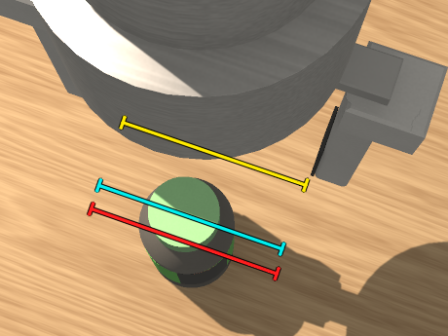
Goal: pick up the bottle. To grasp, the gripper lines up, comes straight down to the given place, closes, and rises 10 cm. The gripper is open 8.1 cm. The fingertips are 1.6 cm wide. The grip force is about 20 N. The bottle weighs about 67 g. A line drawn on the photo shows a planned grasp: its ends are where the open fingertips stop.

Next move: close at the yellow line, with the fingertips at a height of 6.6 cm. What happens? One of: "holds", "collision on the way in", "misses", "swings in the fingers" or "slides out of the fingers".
misses
